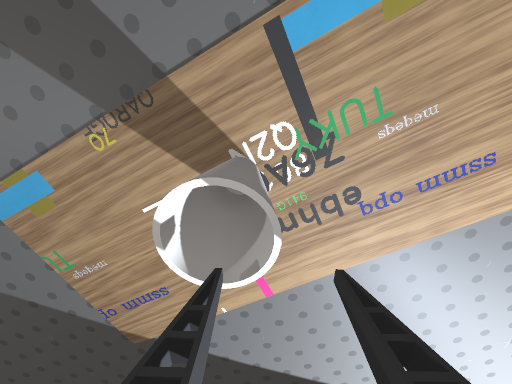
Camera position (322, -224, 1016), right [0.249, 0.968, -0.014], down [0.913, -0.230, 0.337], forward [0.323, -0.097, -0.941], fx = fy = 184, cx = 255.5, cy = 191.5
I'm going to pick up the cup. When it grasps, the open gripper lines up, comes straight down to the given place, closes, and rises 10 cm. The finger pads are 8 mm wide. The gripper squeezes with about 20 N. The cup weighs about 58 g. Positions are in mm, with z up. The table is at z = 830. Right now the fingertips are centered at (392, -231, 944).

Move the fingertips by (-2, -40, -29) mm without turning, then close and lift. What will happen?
A finger hits the cup on the way in.

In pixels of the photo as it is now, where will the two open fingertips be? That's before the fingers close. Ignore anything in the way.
(171, 250) and (255, 251)

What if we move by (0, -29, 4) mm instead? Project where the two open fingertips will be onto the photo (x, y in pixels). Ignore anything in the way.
(164, 292) and (277, 293)

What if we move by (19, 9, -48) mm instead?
(252, 243) and (324, 243)

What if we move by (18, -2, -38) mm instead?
(237, 253) and (313, 254)

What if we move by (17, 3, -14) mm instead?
(240, 276) and (333, 278)

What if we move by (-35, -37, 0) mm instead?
(120, 230) and (241, 231)

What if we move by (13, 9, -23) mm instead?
(249, 259) and (337, 260)

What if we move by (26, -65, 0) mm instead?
(128, 329) and (224, 331)
